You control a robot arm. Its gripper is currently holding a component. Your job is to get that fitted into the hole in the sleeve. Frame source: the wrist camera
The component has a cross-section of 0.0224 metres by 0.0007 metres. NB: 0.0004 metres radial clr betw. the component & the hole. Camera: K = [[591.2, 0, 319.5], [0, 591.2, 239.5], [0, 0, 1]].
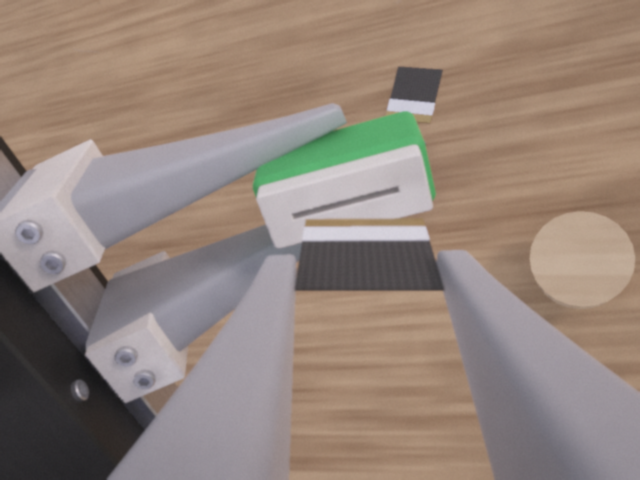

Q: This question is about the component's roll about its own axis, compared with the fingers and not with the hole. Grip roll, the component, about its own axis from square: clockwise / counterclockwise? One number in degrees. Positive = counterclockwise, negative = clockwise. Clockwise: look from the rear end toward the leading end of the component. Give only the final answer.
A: 0
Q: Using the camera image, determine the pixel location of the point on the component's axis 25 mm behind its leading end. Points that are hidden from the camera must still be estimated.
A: (368, 282)
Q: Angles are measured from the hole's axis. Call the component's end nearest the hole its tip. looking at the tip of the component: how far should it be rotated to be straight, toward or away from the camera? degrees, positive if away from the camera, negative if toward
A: -6°
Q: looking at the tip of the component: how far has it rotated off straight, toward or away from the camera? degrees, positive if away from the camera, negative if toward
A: +6°
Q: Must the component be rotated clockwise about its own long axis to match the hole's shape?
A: No
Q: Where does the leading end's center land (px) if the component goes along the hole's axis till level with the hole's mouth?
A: (361, 195)
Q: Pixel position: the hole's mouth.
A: (344, 203)
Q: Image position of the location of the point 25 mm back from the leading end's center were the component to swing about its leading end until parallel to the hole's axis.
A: (372, 296)
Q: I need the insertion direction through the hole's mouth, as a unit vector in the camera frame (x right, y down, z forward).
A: [0.01, -0.50, 0.87]
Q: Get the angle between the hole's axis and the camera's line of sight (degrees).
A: 27°
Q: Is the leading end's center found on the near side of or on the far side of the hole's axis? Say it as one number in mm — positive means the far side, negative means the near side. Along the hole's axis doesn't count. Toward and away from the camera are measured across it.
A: -1.6
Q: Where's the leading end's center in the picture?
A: (364, 220)
